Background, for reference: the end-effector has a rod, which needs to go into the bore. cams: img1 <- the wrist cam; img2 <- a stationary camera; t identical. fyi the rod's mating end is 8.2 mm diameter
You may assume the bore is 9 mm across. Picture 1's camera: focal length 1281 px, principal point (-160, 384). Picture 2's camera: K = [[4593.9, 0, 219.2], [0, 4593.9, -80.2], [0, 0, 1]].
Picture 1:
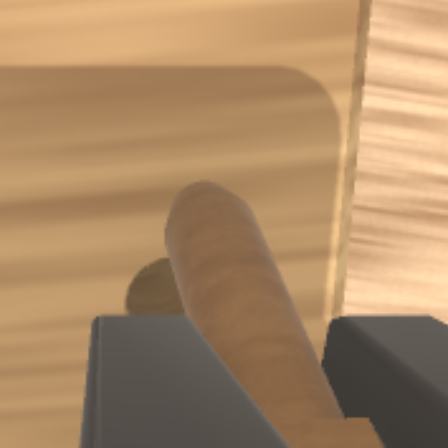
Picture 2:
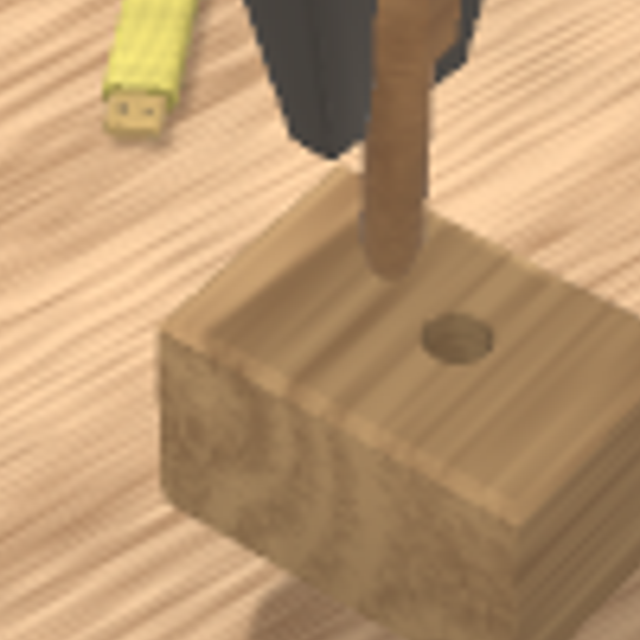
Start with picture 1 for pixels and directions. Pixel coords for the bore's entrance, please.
(171, 299)
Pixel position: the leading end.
(201, 209)
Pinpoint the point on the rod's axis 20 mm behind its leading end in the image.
(241, 316)
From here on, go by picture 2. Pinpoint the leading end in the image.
(390, 262)
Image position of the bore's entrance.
(457, 337)
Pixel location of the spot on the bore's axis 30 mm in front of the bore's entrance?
(461, 158)
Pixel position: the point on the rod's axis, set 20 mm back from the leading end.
(395, 158)
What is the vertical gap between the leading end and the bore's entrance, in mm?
5.2
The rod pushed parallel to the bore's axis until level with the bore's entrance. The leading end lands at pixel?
(390, 292)
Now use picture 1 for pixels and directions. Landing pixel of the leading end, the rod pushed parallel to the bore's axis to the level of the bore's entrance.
(188, 191)
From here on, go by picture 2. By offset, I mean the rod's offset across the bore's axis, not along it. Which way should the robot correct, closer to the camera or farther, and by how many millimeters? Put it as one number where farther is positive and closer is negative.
-7.8 mm
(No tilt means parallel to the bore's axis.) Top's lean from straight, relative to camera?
7° toward the camera.
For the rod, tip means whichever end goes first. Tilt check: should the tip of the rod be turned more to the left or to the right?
right
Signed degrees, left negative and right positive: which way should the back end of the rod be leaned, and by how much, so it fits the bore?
-2°
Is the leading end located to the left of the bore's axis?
Yes
